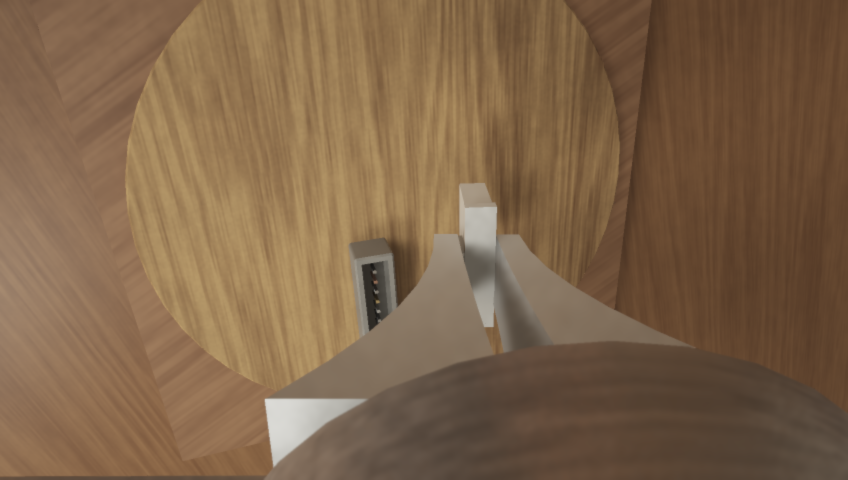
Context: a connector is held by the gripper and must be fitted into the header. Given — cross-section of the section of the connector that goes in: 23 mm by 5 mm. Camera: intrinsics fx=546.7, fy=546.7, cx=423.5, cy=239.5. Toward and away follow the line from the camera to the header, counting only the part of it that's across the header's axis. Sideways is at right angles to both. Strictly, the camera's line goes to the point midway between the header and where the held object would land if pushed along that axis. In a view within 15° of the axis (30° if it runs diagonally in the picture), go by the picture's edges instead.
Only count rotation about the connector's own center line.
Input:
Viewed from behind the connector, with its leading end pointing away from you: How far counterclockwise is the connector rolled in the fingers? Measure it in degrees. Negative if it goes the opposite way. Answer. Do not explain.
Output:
3
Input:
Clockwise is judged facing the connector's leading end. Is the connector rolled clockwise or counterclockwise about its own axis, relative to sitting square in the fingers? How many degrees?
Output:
3 degrees clockwise
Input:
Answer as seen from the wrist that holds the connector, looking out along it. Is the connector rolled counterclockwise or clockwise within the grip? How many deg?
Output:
3 degrees counterclockwise
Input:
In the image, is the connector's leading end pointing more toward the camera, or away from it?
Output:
away
